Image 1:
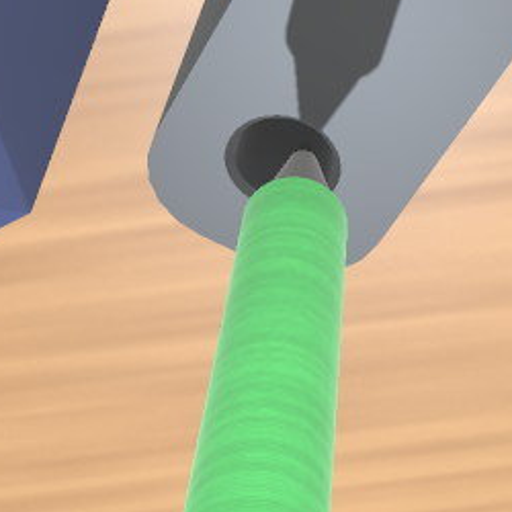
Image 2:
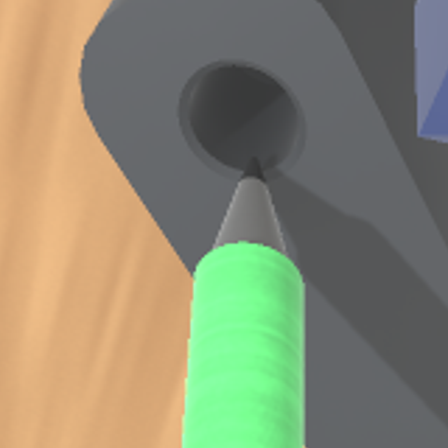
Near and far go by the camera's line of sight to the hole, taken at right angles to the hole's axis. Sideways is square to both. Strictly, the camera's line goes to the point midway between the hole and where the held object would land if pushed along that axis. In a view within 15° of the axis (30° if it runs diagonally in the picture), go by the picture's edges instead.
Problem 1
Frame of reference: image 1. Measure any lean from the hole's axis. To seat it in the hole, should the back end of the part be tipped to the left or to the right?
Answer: left

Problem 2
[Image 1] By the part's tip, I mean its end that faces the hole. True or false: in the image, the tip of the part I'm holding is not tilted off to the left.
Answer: False

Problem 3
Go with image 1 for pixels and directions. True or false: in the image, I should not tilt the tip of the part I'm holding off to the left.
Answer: True

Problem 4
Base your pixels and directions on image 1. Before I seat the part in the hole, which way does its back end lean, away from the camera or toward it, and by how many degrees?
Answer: Toward the camera, by 11 degrees.

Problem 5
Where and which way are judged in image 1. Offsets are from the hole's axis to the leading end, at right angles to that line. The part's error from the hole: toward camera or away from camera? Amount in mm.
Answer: Toward camera, 3.1 mm.

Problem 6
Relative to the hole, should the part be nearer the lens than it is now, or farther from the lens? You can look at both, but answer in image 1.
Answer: Farther

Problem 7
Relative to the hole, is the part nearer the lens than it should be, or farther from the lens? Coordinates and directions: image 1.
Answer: Nearer

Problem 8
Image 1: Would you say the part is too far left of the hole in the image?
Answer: No

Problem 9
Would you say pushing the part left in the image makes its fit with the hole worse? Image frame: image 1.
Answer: No
